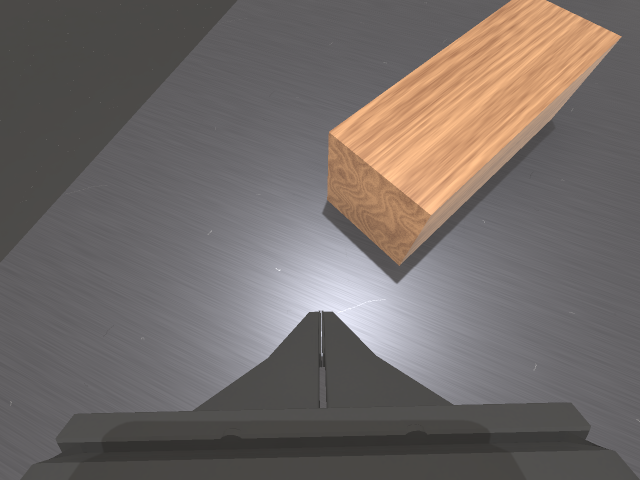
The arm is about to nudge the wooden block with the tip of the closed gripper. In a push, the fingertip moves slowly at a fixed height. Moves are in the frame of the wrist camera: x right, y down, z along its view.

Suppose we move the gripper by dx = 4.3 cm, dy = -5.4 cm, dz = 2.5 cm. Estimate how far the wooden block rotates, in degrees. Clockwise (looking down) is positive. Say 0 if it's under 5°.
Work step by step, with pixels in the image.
The push goes from [321, 316] to [423, 173].
In the image, it goes mostly up.
The center of mass is at [464, 124]. Projected to the push's height, it's at [481, 90].
The push's line passes through the center of mass.
Pushing up, through the center of mass, slides it with almost no turn.
Answer: 0
